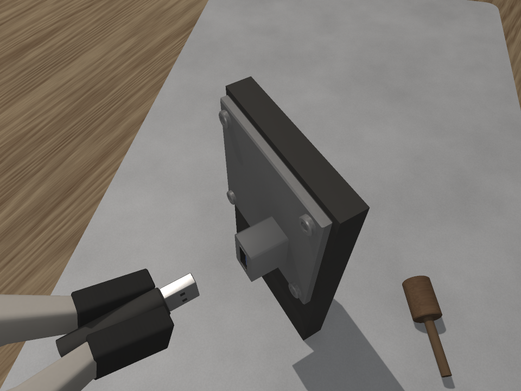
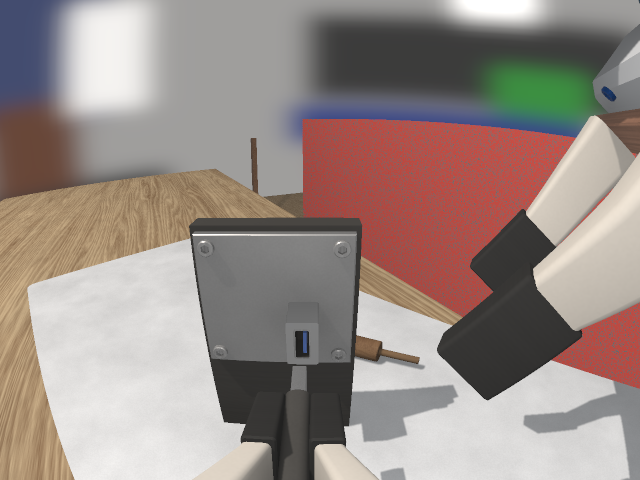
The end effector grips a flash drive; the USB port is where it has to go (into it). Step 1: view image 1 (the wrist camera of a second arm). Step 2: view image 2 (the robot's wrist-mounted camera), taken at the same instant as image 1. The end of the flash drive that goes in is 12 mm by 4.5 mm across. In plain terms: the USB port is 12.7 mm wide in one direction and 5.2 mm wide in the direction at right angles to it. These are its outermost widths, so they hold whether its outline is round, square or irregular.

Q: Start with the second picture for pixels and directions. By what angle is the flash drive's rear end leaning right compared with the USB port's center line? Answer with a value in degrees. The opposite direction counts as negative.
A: 0
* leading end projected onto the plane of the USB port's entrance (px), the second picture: [302, 344]
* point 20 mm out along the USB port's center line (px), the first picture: [195, 284]
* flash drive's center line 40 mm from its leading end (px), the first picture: [86, 342]
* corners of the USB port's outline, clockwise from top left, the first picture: [239, 245], [246, 256], [247, 271], [240, 261]
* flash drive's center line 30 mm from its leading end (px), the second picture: [296, 451]
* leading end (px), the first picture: [195, 284]

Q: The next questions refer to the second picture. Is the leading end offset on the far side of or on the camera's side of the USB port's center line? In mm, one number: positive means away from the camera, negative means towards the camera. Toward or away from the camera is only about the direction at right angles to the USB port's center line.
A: 0
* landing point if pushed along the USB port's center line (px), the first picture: [243, 258]
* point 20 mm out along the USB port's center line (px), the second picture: [300, 379]
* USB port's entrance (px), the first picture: [243, 258]
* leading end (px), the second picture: [300, 379]
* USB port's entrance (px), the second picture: [302, 344]

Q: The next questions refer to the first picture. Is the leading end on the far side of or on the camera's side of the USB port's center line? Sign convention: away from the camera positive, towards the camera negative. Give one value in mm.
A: 0

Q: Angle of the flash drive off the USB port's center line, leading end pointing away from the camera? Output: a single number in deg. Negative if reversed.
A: 0

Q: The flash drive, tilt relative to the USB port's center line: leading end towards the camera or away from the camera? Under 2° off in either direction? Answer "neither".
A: neither
